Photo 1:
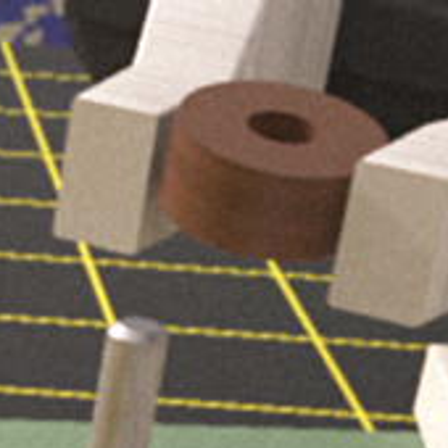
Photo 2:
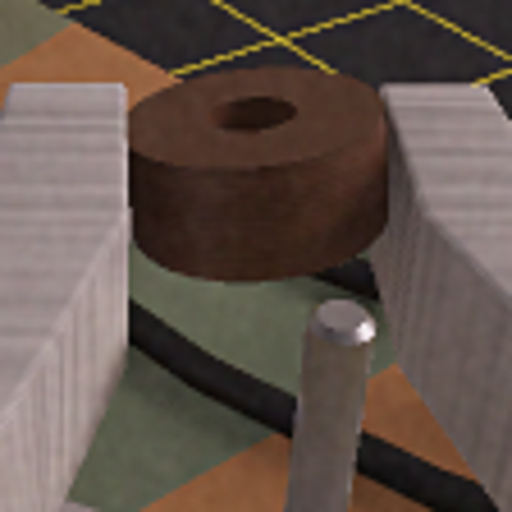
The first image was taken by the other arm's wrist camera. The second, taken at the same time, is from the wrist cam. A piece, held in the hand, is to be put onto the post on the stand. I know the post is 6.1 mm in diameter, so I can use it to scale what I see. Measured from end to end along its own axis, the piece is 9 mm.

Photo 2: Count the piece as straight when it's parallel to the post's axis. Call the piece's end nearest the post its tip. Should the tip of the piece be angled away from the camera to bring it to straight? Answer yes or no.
yes
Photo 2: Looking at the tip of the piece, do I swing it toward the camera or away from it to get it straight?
Away
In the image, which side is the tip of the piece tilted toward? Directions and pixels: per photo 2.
Right
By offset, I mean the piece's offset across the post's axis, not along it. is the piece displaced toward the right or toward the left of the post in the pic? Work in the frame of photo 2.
toward the left
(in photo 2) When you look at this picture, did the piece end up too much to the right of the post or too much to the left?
left
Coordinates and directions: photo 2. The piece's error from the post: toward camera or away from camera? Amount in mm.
Toward camera, 6 mm.
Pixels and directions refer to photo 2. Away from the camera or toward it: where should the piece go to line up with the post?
Away from it
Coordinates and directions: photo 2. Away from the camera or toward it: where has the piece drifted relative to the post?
Toward it
